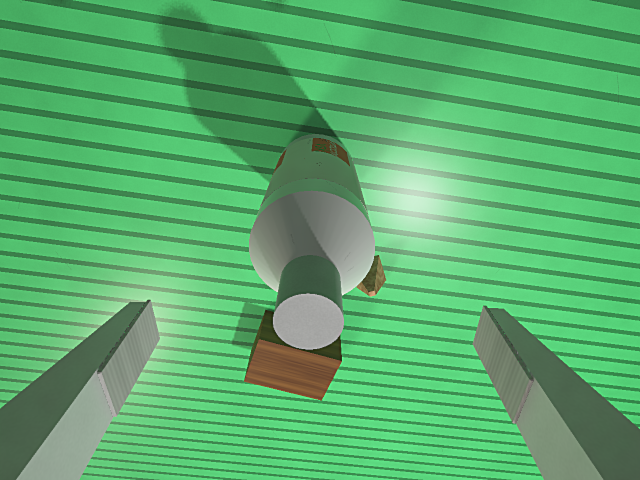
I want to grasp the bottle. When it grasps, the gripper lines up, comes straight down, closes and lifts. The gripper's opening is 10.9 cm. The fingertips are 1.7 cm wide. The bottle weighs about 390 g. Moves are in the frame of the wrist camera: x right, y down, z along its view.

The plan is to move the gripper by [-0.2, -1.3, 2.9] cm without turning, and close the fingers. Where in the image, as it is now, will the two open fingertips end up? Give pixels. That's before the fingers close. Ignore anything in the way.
[183, 272] and [443, 277]

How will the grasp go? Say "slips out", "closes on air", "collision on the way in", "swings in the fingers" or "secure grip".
secure grip
